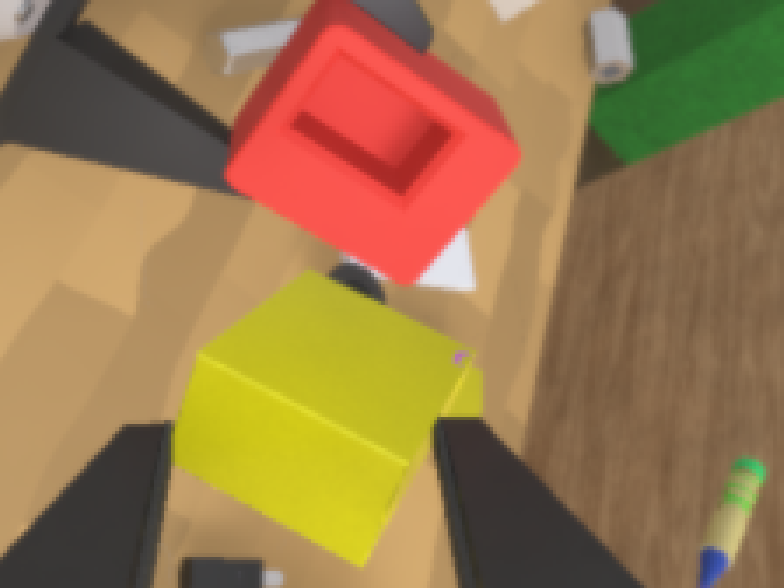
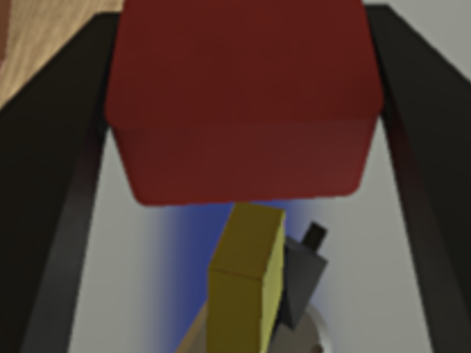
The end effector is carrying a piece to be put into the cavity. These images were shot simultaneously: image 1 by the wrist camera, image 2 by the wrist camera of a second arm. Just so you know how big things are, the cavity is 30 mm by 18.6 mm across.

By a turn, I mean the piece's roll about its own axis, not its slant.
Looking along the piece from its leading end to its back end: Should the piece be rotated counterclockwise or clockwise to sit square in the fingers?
clockwise
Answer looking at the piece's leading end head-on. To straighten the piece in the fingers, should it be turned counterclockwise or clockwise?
clockwise
